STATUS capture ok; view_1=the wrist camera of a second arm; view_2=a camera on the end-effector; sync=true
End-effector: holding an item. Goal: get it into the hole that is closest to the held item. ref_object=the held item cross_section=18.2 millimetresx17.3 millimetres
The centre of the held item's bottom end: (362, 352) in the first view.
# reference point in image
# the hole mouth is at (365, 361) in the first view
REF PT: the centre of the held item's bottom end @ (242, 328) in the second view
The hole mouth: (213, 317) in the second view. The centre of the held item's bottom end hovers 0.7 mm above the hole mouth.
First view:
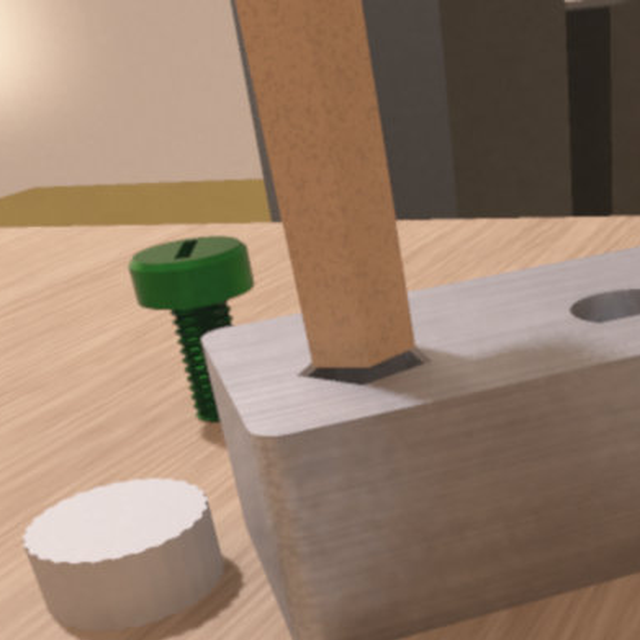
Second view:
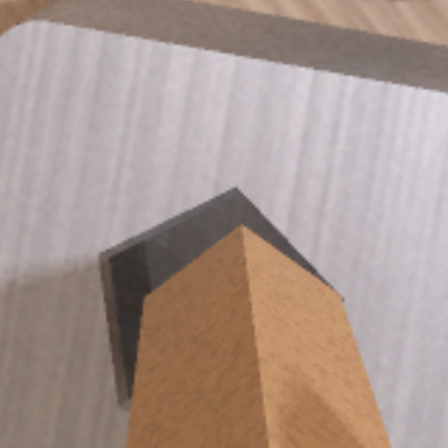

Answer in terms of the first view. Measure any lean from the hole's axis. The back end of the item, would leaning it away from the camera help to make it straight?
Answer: No
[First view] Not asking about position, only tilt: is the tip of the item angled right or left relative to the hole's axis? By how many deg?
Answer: 2° right
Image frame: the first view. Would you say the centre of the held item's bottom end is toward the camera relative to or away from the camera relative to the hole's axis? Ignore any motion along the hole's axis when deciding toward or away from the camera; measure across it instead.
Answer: Away
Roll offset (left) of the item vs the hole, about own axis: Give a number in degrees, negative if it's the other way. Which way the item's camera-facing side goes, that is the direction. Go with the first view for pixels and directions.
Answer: -11
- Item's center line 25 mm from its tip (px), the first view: (334, 202)
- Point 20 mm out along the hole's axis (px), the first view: (347, 242)
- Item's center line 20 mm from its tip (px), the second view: (249, 400)
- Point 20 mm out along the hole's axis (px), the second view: (203, 390)
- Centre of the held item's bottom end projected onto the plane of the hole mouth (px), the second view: (243, 326)
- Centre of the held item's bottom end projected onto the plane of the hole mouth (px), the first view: (363, 356)
